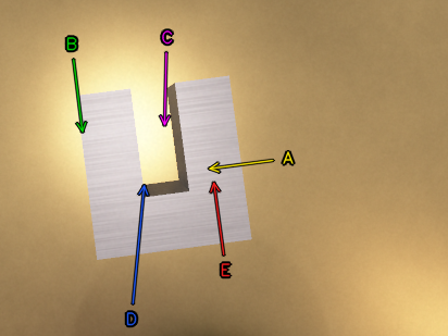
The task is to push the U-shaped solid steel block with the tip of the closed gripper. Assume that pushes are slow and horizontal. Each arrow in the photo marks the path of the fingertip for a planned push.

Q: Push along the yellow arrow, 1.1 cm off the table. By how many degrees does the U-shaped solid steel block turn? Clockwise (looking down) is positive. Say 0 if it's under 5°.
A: 0
